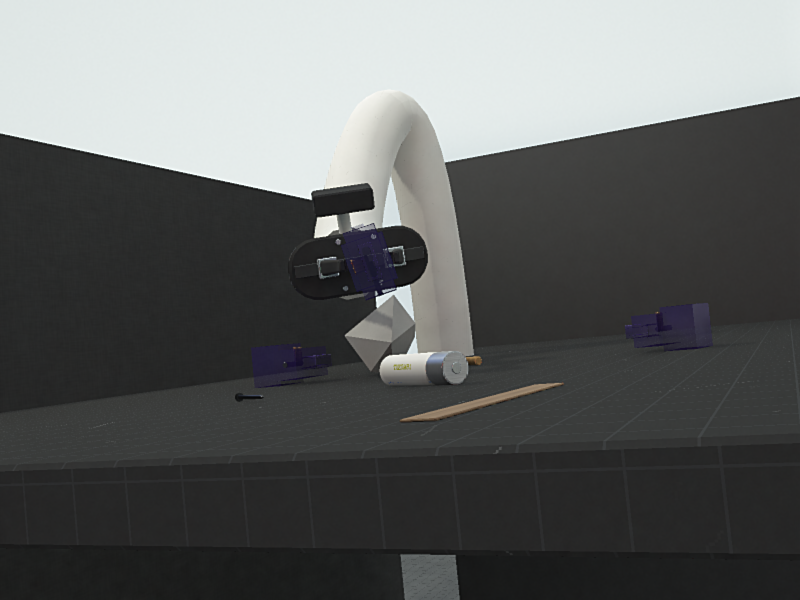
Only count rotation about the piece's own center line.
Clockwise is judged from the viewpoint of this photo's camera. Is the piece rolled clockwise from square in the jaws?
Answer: no
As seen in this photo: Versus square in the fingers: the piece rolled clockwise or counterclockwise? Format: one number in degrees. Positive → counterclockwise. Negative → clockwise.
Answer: 10
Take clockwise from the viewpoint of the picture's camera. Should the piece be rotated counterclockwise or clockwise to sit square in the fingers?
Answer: clockwise
